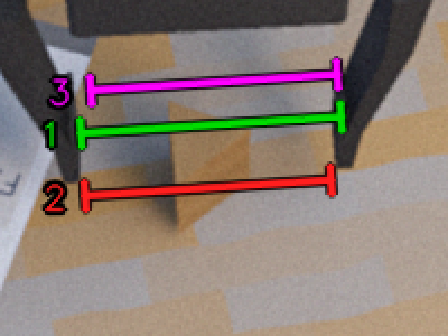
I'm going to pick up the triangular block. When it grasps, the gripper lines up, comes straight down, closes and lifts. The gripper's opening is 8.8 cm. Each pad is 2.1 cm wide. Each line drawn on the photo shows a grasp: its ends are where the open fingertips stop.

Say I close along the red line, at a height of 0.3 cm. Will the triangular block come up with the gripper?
Yes.
